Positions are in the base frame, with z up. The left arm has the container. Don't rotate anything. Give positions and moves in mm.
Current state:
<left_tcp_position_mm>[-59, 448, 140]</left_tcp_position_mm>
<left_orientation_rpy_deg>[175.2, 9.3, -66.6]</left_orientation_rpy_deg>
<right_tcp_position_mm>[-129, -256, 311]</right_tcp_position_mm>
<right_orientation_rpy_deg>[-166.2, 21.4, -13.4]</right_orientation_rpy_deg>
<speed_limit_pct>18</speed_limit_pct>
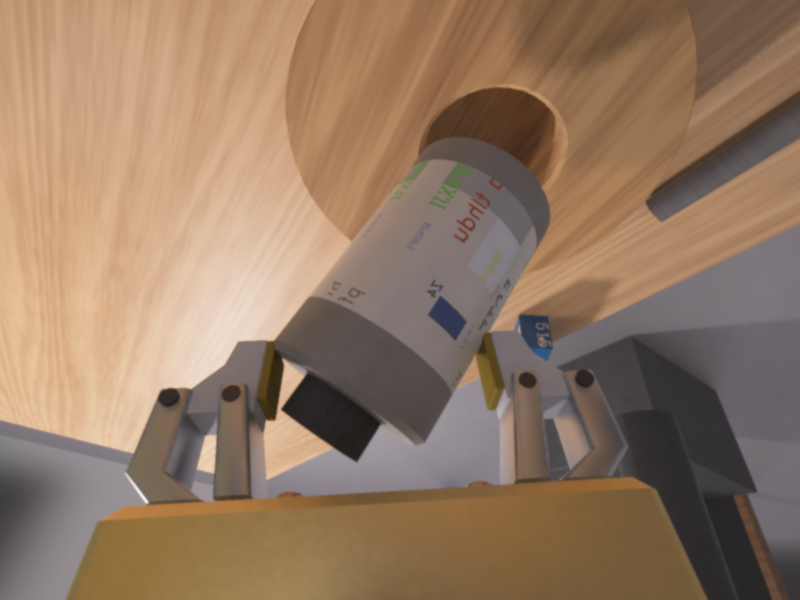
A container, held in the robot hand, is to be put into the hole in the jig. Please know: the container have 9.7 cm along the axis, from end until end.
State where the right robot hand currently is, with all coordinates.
[-129, -256, 311]
